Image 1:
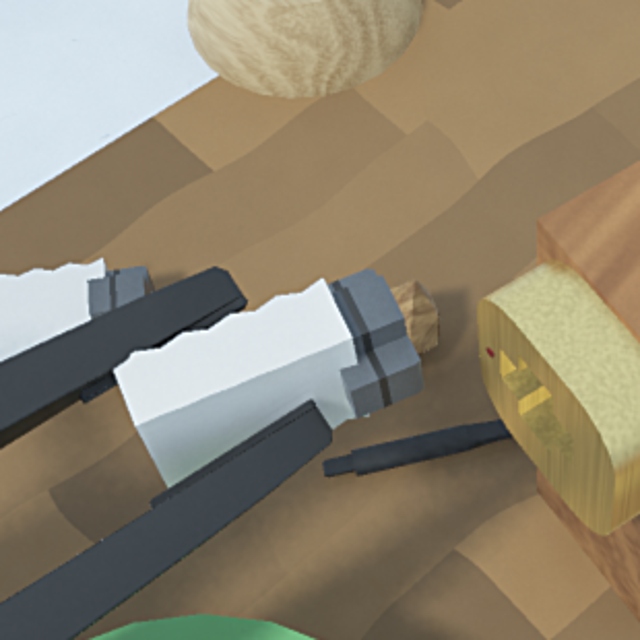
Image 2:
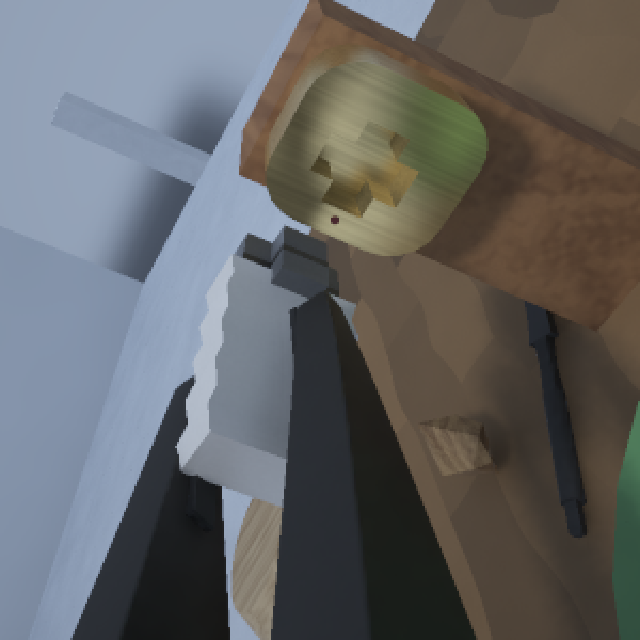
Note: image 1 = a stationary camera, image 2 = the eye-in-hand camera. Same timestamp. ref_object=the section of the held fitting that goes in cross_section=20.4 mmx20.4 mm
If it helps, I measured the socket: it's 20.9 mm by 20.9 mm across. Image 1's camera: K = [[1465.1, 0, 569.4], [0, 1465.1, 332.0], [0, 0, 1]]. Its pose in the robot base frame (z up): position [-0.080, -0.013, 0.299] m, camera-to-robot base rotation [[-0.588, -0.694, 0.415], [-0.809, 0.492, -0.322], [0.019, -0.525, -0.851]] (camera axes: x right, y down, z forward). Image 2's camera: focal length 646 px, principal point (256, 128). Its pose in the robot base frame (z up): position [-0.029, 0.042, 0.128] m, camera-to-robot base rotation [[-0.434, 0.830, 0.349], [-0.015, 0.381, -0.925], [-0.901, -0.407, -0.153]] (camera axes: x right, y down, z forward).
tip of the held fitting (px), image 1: (399, 328)
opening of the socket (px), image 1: (535, 407)
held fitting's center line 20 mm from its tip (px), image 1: (286, 374)
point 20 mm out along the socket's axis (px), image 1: (436, 469)
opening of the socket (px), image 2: (364, 170)
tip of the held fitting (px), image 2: (282, 265)
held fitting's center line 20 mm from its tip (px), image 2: (277, 344)
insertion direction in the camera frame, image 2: [0.01, -0.38, 0.92]
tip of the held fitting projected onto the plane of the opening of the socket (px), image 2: (281, 232)
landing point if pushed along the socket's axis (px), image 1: (463, 291)
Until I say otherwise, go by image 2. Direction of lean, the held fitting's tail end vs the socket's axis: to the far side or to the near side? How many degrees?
far side, 8.1°
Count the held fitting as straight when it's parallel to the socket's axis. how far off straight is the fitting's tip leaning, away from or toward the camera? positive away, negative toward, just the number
-8.1°
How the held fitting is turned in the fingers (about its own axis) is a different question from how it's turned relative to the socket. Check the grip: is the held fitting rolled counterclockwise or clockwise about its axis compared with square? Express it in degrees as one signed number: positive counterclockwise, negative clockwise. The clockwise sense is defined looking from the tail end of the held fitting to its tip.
25.9
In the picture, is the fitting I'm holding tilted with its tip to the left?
No
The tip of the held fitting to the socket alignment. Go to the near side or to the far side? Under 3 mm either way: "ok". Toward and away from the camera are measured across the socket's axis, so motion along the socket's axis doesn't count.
near side
